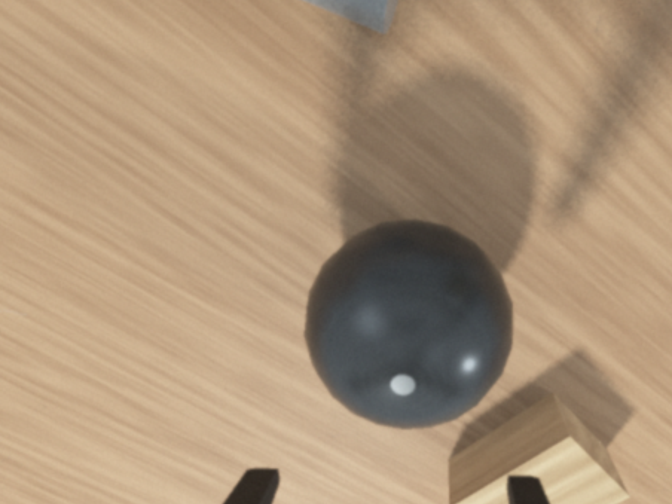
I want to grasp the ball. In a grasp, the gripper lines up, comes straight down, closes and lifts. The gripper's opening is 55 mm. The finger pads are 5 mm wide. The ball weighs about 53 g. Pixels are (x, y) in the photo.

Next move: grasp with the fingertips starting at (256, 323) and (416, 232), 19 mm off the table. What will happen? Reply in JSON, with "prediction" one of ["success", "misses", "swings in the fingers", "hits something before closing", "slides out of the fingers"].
{"prediction": "hits something before closing"}
